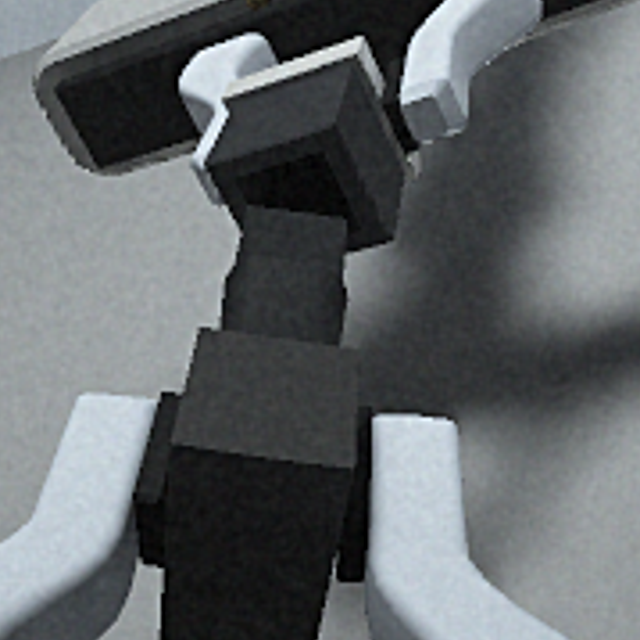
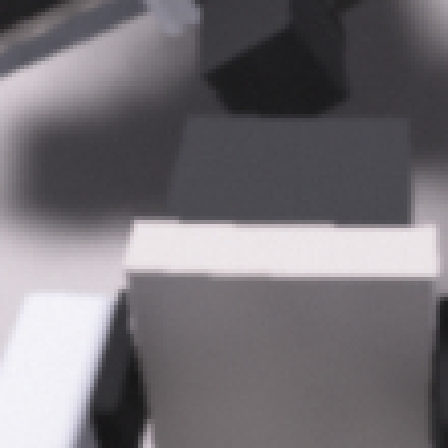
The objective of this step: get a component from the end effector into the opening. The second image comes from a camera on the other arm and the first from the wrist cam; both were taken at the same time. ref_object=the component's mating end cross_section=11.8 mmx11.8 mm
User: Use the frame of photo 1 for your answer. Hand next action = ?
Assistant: Swing the component's back end 5 degrees left and 4 degrees farther from the camera, pivoting on its leading end. Twist it 31 degrees counterclockwise, as seen from its back end. Move the component 1 mm left and 5 mm farther from the camera. Then guide it straight in.
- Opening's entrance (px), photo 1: (298, 205)
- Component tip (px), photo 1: (291, 251)
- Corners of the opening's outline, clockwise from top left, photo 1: (233, 178), (322, 151), (362, 230), (275, 255)
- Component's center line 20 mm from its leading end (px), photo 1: (277, 354)
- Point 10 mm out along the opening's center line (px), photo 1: (284, 247)
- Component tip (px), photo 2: (274, 88)
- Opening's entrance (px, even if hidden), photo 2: (301, 202)
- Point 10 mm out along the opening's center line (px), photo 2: (307, 144)
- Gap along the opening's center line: 16 mm
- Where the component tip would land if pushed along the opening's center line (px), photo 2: (261, 177)
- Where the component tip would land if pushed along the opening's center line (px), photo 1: (313, 181)
